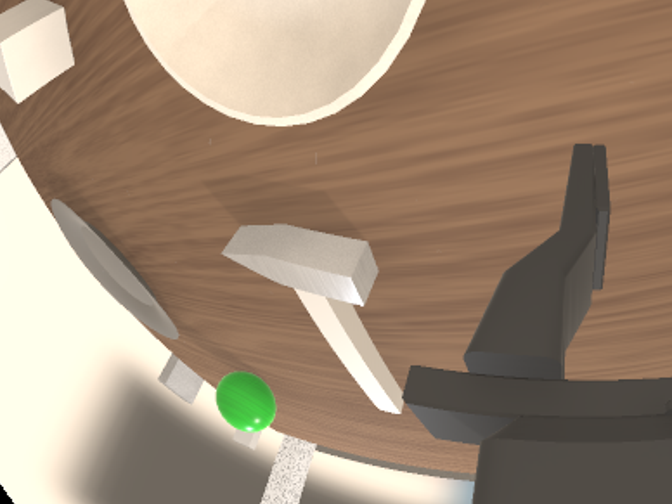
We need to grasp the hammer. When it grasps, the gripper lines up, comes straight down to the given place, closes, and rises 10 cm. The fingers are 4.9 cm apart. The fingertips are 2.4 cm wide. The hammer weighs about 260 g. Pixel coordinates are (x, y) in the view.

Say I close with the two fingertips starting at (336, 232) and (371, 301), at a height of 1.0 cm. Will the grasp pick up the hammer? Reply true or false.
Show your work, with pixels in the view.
Way in: clear.
The fingers overlap it by 1.1 cm from their tips.
Width at the pads: 2.1 cm
Once gripped, the pads press on it head-on.
Weight: about 260 g
Center of mass: (312, 275), 2.9 cm horizontally from the middle of where it's gripped
The pads can hold that.
Answer: true
